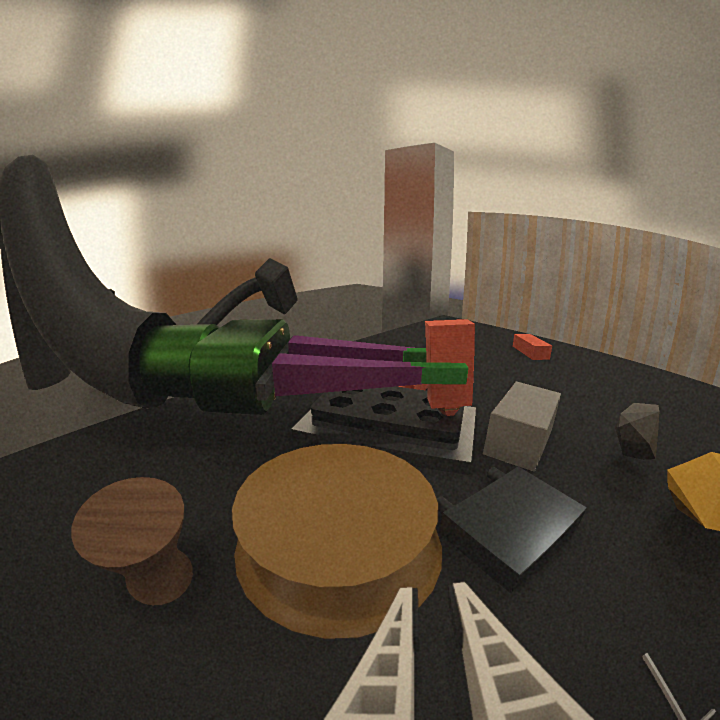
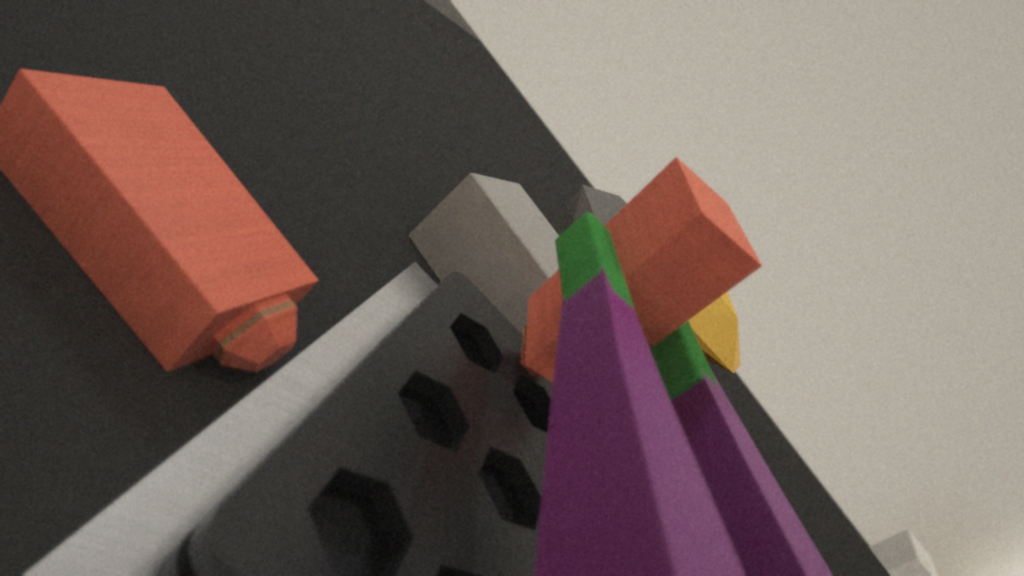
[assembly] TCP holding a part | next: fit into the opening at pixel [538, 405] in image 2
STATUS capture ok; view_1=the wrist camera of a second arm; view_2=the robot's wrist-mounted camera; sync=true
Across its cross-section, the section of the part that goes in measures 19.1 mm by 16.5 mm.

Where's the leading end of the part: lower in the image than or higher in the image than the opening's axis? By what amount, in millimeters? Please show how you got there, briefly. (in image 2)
Tip at (532, 363), opening at (538, 405)
Gap along the axis ≈ 0.7 mm
Pushed straight in, it lands at (530, 365)
Its miss has a component of 36.5 px toward the top of the picture
Scale that way ≈ 3.58 px/mm
Offset = 36.5 / 3.58 = 10.2 mm
Final answer: Higher, 10.2 mm

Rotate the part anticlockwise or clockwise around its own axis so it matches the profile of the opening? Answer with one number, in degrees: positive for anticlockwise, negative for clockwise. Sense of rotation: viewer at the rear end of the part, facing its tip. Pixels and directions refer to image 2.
-17

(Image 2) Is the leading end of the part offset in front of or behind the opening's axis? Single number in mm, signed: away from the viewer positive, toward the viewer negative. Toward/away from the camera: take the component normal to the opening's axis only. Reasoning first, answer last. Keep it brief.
Image 2: tip at (532, 363), opening at (538, 405)
Image 1: tip at (449, 413), opening at (429, 415)
Let g be the gap along the axis, d the offset away from image 2's camera, and s the offset downward in image 2
s ≈ -10.2 mm
In image 2 it looks 5.6 mm out along the axis: 0.89 g + 0.46 d + 0.02 s = 5.6
In image 1 it looks 14.3 mm across the axis (right is positive): 0.93 d - 0.38 s = 14.3
Solving: g = 0.7 mm, d = 11.2 mm
Final answer: 11.2

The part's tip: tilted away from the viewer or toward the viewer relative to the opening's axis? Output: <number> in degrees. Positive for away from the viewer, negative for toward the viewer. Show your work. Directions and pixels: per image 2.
Tip at (532, 363)
50 mm back along its center line: (661, 254)
If it were straight, that would be at (669, 256)
The difference has a component of 3.5 px toward the viewer
At about 0.63 px/mm, that's 3.5 / 0.63 = 5.6 mm
Its rear end leans asin(5.6 / 50) = 6° that way, so its tip points away from the viewer
Final answer: 6
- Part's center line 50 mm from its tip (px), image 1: (449, 347)
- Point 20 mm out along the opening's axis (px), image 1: (432, 390)
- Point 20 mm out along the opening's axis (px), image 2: (593, 364)
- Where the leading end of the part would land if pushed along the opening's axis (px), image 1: (449, 414)

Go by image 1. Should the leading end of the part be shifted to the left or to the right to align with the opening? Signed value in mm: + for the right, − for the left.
-14.1

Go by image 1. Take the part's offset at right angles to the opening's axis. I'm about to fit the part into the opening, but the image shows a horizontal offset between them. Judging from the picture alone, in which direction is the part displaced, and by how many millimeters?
Right, 14.1 mm.
